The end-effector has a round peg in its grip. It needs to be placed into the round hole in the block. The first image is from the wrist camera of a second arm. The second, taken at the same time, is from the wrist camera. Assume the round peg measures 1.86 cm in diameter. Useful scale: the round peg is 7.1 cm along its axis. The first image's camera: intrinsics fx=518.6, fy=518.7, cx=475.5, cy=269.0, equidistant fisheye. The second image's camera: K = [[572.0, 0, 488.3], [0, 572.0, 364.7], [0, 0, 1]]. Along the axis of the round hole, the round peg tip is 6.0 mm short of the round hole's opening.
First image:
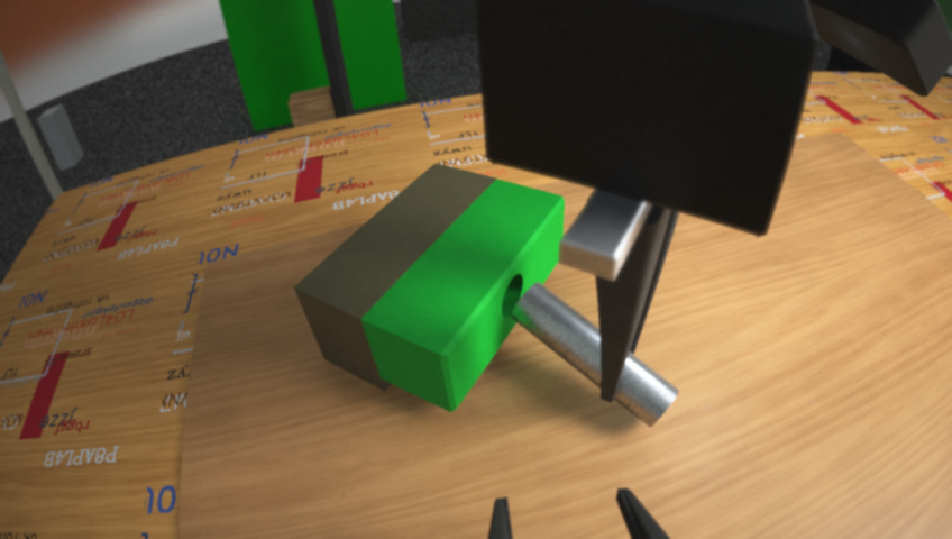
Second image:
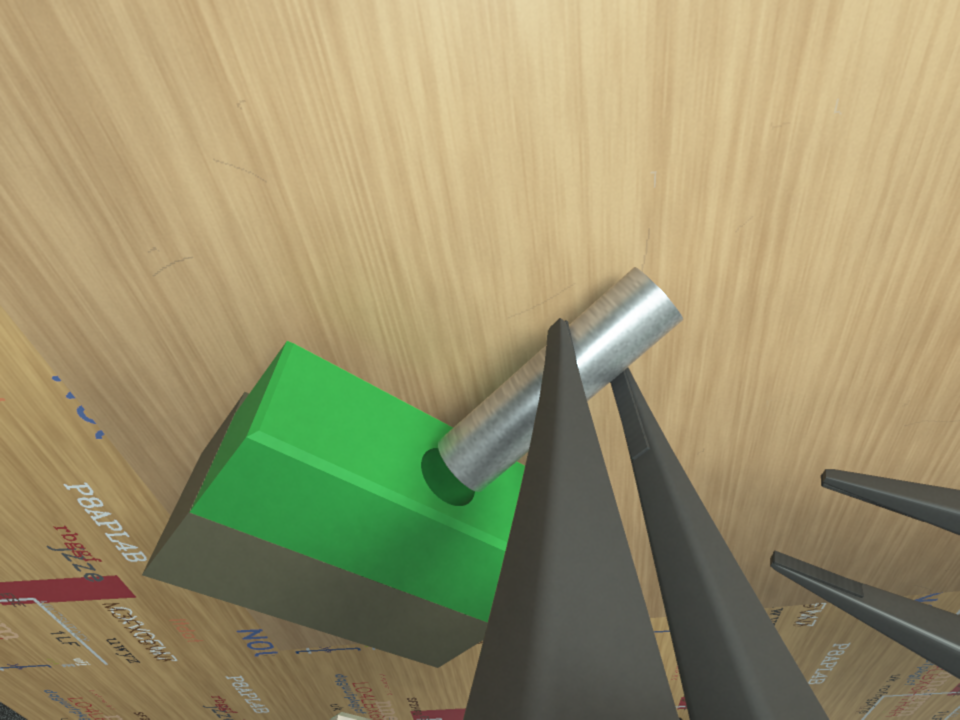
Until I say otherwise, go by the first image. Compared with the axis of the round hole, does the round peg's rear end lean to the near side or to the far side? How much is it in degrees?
far side, 4.3°
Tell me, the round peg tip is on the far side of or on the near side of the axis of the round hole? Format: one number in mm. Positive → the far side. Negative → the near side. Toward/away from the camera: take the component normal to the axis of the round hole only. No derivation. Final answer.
0
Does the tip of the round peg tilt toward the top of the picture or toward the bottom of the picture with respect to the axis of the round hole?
up
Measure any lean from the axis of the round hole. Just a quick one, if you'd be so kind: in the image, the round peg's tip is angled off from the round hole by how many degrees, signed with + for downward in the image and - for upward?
-17.8°
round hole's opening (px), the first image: (512, 295)
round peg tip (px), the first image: (525, 300)
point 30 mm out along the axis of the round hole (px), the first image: (580, 319)
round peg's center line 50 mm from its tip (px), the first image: (623, 376)
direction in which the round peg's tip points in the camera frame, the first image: [-0.74, -0.58, 0.34]
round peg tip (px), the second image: (461, 465)
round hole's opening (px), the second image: (448, 476)
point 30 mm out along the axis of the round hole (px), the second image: (516, 416)
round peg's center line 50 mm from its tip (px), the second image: (596, 346)
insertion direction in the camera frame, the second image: [-0.62, 0.61, 0.48]
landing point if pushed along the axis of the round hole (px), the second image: (448, 476)
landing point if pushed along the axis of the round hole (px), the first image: (512, 295)
